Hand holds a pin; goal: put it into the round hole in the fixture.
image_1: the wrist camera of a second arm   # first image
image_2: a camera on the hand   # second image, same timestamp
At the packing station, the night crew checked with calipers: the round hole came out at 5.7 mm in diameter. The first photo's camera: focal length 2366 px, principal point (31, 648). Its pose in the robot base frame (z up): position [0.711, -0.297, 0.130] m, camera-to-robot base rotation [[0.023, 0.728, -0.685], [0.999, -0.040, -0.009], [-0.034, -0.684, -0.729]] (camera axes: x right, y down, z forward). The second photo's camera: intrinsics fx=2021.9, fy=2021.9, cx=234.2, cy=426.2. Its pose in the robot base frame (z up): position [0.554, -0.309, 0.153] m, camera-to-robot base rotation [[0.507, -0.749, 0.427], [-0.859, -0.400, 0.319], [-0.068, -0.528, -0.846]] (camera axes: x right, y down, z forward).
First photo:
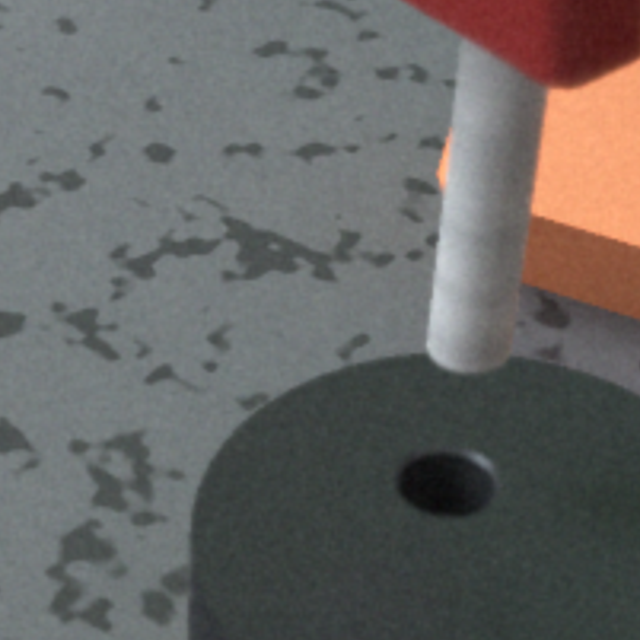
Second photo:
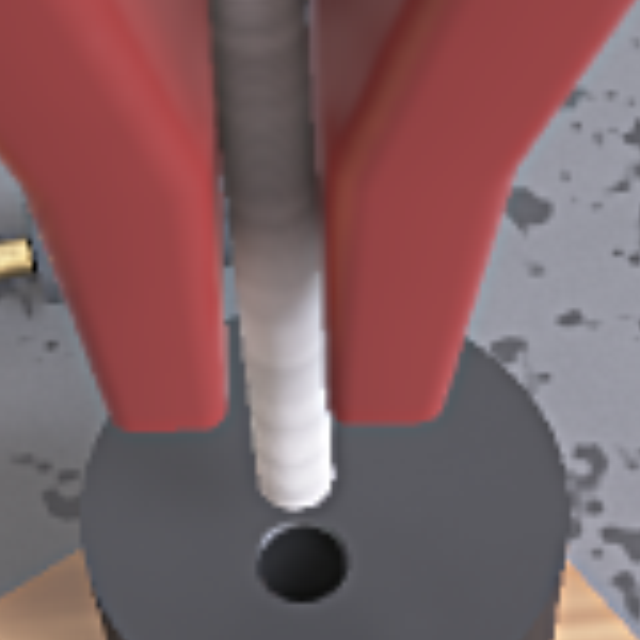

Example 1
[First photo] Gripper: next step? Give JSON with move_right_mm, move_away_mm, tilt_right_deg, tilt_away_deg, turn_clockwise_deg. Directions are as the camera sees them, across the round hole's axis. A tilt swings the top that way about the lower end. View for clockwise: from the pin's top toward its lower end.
{"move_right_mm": -0.2, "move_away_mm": 0.3, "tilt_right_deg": 0, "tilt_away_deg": 0, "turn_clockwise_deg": 0}
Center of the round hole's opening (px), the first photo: (447, 481)
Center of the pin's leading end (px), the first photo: (468, 346)
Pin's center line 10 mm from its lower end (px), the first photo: (487, 200)
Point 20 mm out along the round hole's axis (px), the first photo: (482, 206)
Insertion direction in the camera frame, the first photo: [0.03, 0.68, 0.73]
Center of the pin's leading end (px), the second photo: (295, 476)
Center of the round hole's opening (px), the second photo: (302, 561)
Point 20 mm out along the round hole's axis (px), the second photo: (288, 400)
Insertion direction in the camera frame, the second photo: [0.07, 0.53, 0.85]
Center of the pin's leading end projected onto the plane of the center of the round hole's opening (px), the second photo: (301, 556)
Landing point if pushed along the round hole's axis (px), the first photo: (450, 484)
